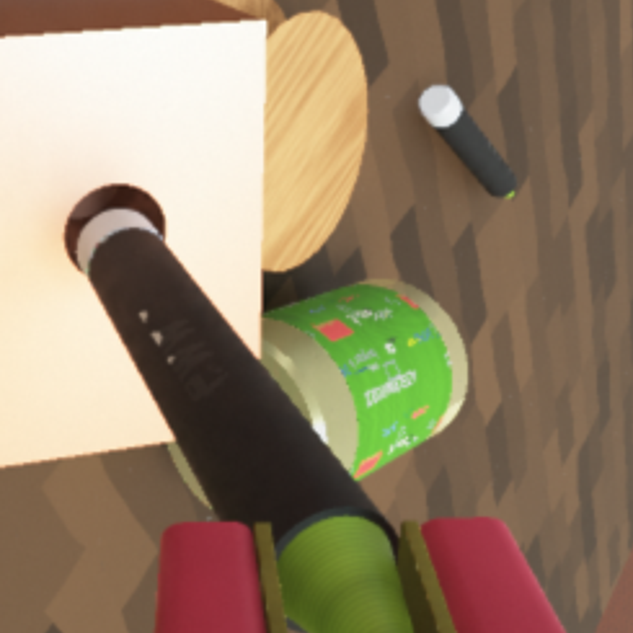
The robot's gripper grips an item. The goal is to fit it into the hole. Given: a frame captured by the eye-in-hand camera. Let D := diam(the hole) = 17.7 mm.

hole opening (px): (115, 233)
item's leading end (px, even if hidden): (116, 246)
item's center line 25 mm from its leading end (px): (155, 305)
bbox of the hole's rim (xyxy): [63, 183, 166, 283]
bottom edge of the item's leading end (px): (116, 278)
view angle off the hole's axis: 23°
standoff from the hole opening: 2 mm
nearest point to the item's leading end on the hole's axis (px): (118, 237)
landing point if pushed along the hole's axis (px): (113, 242)
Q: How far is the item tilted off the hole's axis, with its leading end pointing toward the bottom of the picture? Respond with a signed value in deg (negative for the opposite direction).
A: 0
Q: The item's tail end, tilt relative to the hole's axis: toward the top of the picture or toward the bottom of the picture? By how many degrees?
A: 0°
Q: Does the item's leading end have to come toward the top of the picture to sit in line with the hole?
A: yes
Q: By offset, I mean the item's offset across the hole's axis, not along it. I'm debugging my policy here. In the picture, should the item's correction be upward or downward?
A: Upward
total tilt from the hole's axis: 0°
